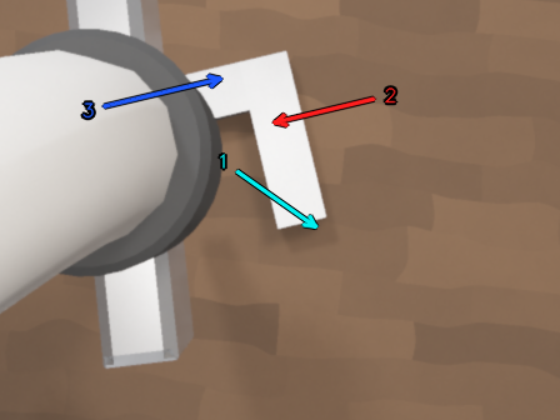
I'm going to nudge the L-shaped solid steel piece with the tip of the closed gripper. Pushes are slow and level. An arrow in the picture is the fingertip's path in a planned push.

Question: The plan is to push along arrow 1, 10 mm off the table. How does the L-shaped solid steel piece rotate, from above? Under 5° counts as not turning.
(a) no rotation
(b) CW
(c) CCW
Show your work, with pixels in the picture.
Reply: The push goes from [237, 171] to [315, 226].
In the picture, it goes mostly right.
The center of mass is at [263, 127].
The push's line passes below the center of mass.
Pushing right, below the center of mass, turns it counterclockwise.
Answer: c
